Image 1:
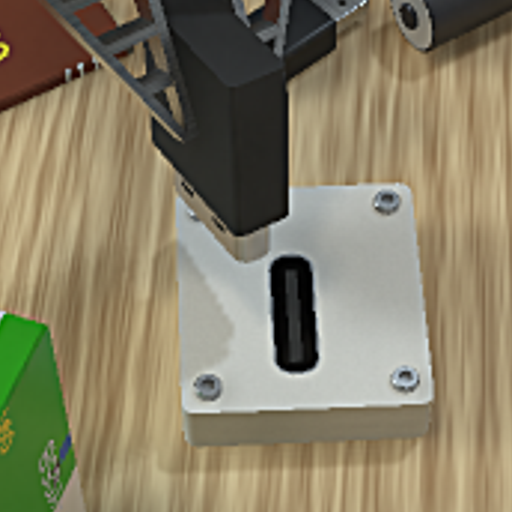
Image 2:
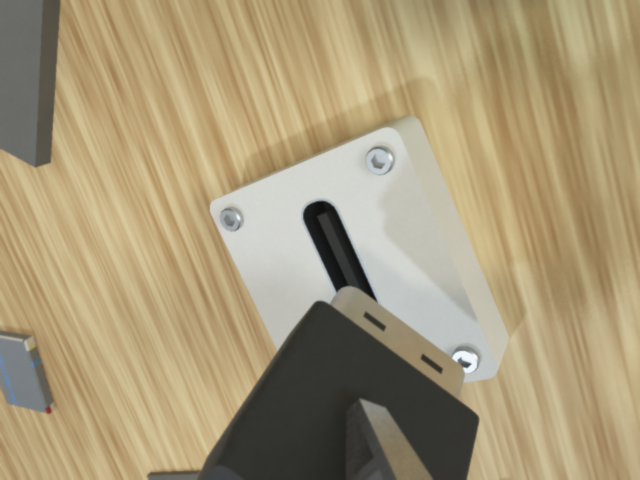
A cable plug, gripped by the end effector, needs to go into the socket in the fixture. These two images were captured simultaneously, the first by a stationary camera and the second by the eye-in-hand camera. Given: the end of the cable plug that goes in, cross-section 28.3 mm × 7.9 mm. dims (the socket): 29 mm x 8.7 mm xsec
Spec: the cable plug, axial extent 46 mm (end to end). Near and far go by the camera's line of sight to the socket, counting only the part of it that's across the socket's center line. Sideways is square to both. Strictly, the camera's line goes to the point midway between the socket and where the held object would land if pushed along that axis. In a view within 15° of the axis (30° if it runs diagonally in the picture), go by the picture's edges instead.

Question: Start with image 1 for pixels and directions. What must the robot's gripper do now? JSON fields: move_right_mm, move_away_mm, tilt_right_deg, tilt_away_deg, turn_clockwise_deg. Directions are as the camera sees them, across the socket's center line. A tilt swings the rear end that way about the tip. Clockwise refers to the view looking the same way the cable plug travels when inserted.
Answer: {"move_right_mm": 14.5, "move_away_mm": -12.3, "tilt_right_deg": 1, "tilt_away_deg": -8, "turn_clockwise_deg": 29}
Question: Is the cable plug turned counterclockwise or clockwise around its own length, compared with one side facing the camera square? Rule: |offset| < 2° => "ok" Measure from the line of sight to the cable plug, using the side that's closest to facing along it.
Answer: Counterclockwise
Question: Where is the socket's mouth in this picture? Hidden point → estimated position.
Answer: [293, 313]
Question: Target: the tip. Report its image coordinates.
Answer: [221, 218]
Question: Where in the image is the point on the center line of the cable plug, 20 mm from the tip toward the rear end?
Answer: [217, 140]
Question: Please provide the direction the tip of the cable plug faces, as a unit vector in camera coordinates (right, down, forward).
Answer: [0.01, 0.60, 0.80]
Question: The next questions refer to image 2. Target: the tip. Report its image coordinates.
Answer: [398, 337]
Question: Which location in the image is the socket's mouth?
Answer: [341, 263]
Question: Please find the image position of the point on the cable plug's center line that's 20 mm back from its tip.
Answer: [365, 413]
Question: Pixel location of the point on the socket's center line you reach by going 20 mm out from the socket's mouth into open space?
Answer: [298, 303]
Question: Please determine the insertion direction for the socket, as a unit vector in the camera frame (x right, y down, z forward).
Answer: [0.43, -0.35, 0.83]
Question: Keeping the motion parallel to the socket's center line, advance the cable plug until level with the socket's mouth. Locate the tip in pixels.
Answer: [422, 301]
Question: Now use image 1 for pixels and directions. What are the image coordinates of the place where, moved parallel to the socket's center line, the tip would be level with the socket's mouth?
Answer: [223, 264]
